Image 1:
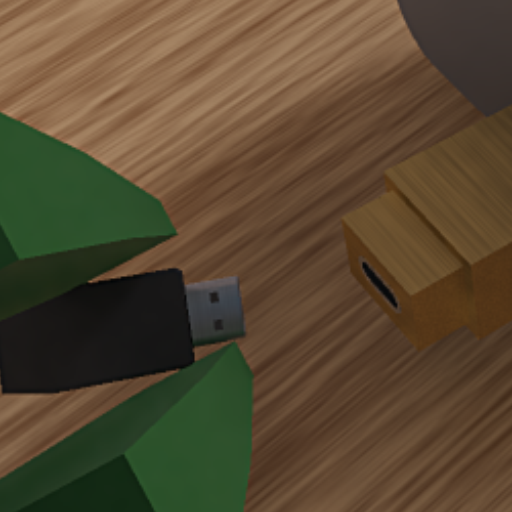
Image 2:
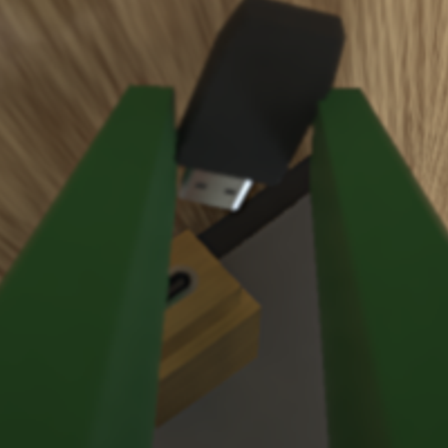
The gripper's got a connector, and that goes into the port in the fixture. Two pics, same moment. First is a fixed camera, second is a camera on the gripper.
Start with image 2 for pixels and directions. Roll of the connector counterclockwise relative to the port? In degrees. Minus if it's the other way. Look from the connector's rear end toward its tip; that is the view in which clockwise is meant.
-41
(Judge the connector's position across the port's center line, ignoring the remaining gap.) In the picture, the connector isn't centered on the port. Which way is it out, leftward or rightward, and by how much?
Rightward, 7.1 mm
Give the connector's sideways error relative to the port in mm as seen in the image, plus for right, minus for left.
+7.1 mm
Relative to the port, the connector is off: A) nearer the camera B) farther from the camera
B
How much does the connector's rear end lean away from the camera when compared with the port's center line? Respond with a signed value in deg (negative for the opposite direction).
11
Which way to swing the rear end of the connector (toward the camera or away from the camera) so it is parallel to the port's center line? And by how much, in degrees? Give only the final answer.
11 deg toward
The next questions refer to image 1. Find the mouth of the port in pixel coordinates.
(379, 284)
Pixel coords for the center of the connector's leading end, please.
(242, 306)
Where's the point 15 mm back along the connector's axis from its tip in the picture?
(123, 328)
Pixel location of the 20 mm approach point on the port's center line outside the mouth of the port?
(243, 360)
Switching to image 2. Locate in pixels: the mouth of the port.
(163, 292)
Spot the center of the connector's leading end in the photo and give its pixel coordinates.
(207, 197)
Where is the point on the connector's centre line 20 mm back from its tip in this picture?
(263, 85)
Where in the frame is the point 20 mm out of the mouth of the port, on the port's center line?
(150, 232)
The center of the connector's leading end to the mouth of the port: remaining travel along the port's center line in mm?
15.4 mm
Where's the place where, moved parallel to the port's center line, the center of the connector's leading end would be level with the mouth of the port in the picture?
(210, 247)
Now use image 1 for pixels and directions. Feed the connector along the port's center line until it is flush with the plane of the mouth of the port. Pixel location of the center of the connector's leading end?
(345, 250)
